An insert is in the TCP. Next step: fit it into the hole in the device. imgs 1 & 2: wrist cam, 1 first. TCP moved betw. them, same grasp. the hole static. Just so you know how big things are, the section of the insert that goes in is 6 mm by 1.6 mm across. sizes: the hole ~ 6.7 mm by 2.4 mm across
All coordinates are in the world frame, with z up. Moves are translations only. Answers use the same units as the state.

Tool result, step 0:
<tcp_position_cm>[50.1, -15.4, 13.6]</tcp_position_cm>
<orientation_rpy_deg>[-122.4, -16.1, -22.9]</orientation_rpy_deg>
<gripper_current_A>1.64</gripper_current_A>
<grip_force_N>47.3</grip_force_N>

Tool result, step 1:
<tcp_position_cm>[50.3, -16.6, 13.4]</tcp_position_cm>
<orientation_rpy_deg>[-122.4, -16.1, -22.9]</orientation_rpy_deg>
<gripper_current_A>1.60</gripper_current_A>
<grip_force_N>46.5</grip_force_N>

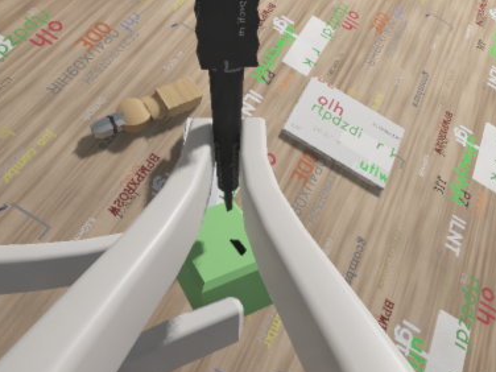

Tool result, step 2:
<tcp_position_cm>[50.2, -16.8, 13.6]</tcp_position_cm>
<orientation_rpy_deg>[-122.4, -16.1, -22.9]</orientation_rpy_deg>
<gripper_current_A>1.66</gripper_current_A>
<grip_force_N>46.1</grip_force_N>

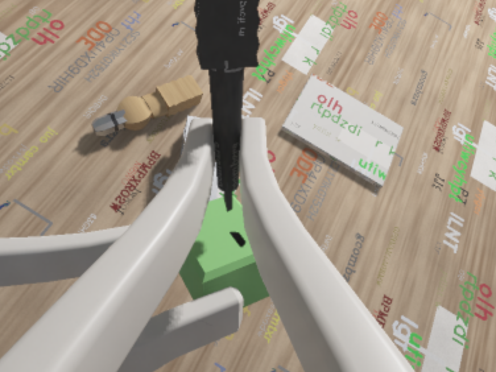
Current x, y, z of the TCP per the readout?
[50.2, -16.8, 13.6]
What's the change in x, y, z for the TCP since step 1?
[-0.1, -0.2, 0.2]
